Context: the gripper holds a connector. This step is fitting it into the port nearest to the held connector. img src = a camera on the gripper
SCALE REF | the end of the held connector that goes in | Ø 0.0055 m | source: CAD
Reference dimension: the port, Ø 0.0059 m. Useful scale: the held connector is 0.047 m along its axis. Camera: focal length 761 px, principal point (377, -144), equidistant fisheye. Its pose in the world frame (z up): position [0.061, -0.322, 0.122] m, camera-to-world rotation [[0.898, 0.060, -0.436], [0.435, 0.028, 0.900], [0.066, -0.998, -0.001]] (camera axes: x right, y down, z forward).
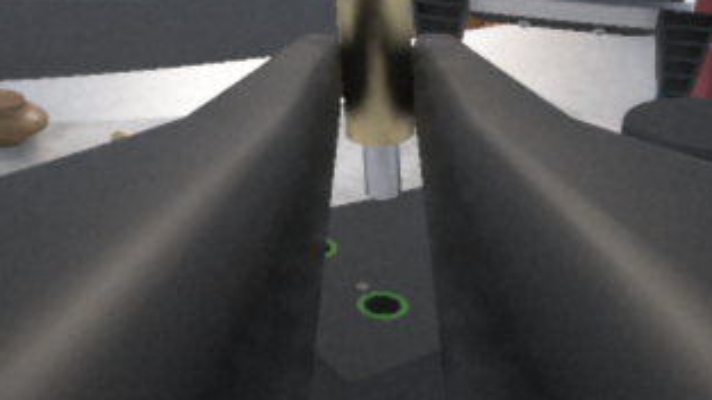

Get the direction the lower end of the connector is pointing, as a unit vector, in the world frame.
[0.07, 0.12, -0.99]
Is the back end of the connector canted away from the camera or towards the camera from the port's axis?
Towards
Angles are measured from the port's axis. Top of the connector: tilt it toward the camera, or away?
Away
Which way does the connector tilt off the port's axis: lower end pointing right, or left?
Right
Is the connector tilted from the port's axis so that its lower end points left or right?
Right
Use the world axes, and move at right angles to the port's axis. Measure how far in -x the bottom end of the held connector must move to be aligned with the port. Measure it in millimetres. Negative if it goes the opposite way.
-2.6
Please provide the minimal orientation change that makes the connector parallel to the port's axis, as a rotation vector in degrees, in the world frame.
[-7, 4, 0]
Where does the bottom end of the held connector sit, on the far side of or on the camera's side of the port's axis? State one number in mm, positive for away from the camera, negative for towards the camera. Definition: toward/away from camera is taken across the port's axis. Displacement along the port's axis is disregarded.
+3.6
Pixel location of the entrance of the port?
(382, 305)
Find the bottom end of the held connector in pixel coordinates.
(383, 195)
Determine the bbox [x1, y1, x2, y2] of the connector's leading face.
[370, 189, 396, 201]
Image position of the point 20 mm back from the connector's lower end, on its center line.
(377, 75)
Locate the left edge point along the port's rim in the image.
(363, 303)
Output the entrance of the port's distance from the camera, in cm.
12.5 cm
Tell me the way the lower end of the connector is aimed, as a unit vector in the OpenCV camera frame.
[0.05, 1.00, 0.08]
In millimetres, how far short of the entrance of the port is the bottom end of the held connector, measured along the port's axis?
18.1 mm
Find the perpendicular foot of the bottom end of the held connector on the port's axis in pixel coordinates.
(391, 206)
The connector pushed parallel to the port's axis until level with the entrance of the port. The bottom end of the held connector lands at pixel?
(375, 292)
